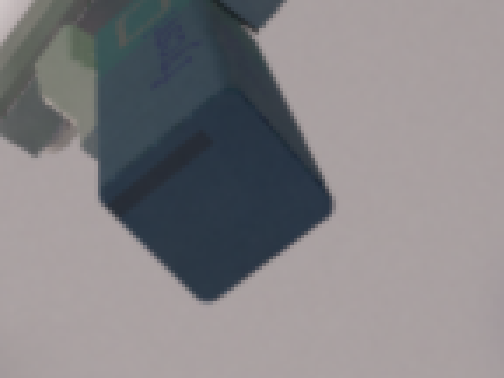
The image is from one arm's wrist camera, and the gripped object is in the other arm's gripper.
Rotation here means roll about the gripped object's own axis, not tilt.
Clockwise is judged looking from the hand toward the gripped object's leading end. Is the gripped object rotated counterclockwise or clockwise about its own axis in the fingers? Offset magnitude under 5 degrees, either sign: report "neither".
counterclockwise
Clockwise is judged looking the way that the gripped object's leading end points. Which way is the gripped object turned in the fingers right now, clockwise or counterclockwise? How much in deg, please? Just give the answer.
counterclockwise, 11 degrees
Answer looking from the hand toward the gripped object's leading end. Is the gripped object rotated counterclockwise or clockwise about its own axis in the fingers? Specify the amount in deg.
counterclockwise, 11 degrees
